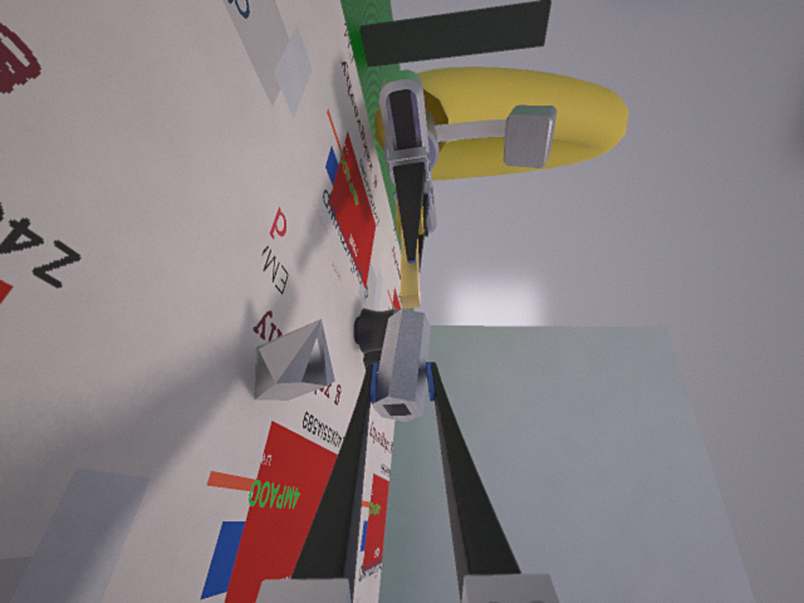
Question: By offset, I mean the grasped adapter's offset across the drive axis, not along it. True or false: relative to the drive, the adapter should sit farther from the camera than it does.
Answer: False
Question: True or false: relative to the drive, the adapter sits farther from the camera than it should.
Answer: True
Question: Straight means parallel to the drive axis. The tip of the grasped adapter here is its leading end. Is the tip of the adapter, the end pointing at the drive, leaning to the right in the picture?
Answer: Yes
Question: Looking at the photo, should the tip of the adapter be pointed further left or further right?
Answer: It should be pointed further left.
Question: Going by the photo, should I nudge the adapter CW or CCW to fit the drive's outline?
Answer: Nudge it 11° CW.
